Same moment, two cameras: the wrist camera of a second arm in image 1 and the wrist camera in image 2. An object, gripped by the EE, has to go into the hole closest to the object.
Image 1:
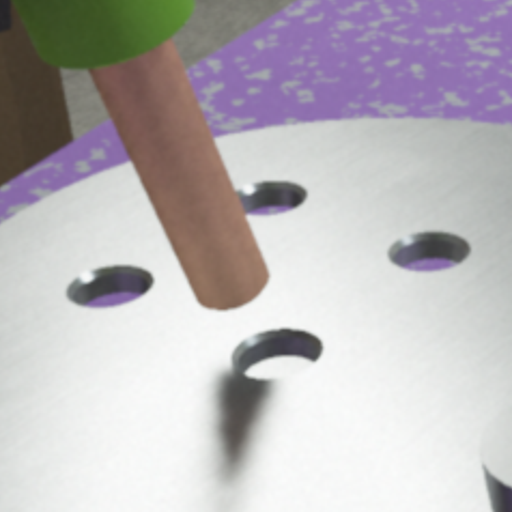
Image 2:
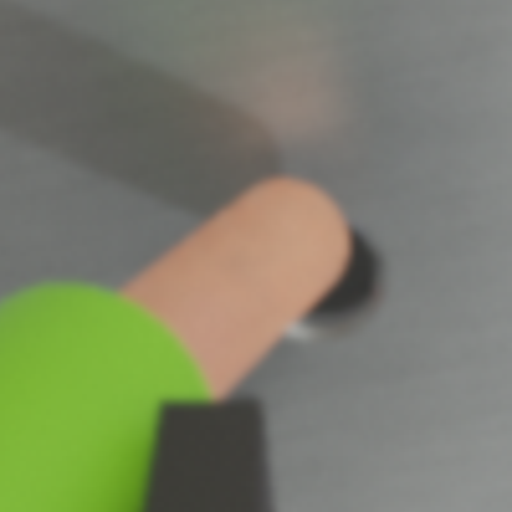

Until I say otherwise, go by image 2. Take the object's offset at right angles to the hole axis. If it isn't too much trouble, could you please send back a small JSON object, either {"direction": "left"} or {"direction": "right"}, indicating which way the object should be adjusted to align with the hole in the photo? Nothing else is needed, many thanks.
{"direction": "right"}

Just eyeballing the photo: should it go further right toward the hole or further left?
It should go further right.

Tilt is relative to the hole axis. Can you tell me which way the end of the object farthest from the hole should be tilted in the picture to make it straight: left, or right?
Right

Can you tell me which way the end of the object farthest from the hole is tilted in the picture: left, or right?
Left

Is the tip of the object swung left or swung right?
It's swung right.

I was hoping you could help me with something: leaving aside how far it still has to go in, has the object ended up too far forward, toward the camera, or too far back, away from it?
forward

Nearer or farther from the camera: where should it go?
farther
